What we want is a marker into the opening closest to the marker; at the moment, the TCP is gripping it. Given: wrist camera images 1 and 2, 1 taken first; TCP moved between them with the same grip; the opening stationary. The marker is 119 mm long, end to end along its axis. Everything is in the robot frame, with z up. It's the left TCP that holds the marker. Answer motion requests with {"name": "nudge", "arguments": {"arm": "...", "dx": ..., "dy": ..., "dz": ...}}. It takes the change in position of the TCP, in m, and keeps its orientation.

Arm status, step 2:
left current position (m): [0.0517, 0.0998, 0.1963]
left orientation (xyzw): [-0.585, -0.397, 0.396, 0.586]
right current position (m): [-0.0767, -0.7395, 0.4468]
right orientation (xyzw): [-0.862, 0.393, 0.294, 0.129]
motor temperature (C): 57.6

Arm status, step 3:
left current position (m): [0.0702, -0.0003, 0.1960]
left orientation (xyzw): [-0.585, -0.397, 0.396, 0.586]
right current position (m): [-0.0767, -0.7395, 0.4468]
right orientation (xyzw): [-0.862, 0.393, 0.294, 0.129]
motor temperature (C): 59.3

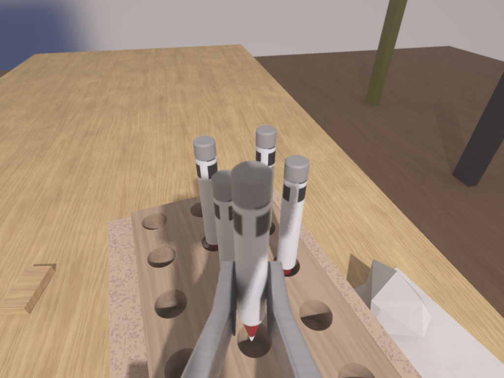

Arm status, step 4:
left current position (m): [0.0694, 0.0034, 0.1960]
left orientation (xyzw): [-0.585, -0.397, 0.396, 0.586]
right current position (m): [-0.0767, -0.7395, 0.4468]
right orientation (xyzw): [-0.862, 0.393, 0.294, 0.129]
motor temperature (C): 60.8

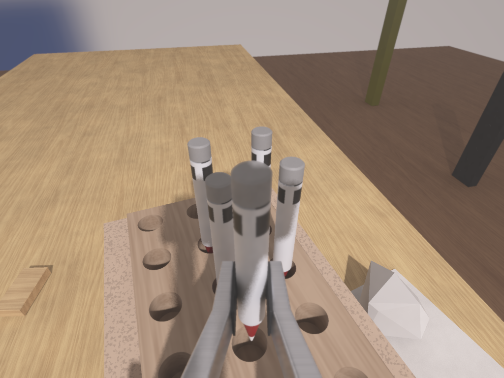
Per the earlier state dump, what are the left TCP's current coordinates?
[0.0694, 0.0034, 0.1960]
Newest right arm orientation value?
[-0.862, 0.393, 0.294, 0.129]
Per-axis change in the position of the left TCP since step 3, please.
[-0.0008, 0.0037, 0.0000]
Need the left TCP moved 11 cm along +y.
{"name": "nudge", "arguments": {"arm": "left", "dx": 0.0000, "dy": 0.1100, "dz": 0.0000}}
